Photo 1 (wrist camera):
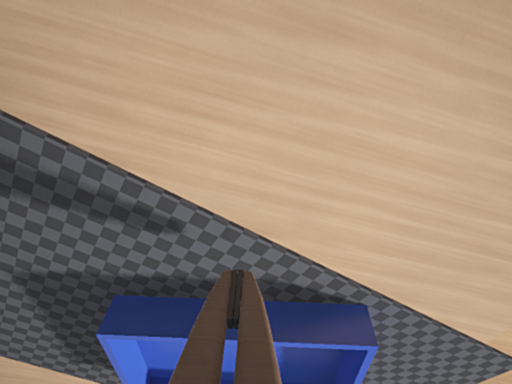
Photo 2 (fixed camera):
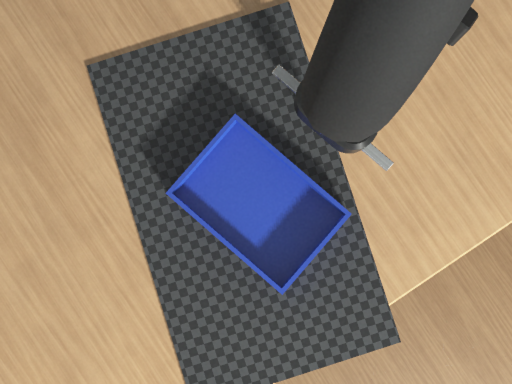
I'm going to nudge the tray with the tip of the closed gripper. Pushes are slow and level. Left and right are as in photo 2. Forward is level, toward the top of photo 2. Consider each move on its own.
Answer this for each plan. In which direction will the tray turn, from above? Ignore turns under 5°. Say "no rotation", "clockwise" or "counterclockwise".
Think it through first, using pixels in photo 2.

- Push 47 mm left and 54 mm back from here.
Center of mass: [258, 204]
Path: [321, 132] to [272, 190]
Looking along the push, its line passes 1 mm left of the center of mass.
That leaves almost no lever to turn it.
Answer: no rotation

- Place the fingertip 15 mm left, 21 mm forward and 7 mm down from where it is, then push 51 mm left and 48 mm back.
Center of mass: [258, 204]
Path: [305, 111] to [252, 161]
Looking along the push, its line passes 33 mm right of the center of mass.
Pushing on the right turns it counterclockwise.
Answer: counterclockwise

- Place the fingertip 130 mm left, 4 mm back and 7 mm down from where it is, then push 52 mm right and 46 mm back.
Center of mass: [258, 204]
Path: [184, 137] to [238, 186]
The line of the push goes through the center of mass.
That leaves almost no lever to turn it.
Answer: no rotation

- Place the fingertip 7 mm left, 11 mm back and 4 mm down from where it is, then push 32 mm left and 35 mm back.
Center of mass: [258, 204]
Path: [314, 145] to [280, 182]
Looking along the push, its line passes 1 mm left of the center of mass.
That leaves almost no lever to turn it.
Answer: no rotation

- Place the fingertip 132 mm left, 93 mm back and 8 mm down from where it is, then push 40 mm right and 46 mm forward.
Center of mass: [258, 204]
Path: [182, 231] to [224, 182]
Looking along the push, its line passes 38 mm left of the center of mass.
Pushing on the left turns it clockwise.
Answer: clockwise

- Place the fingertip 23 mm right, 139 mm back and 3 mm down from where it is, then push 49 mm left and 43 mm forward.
Center of mass: [258, 204]
Path: [347, 280] to [294, 235]
The line of the push goes through the center of mass.
That leaves almost no lever to turn it.
Answer: no rotation
